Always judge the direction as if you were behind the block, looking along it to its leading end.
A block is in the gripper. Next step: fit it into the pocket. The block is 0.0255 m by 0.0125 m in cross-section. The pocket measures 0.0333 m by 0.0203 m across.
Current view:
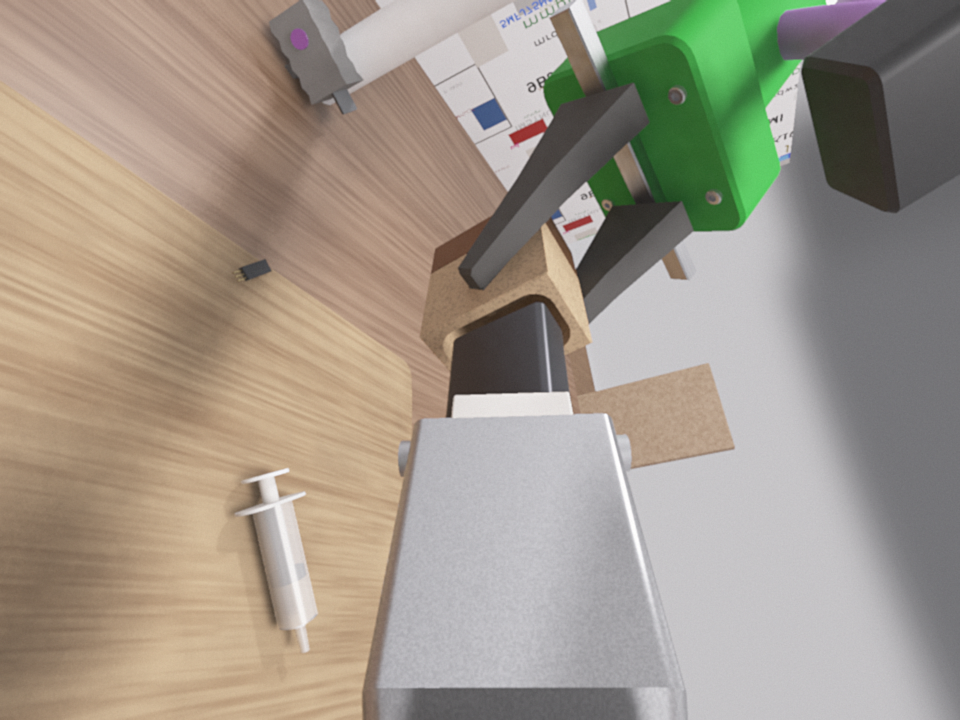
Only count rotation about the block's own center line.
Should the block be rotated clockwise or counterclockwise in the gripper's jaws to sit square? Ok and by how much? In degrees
27° clockwise
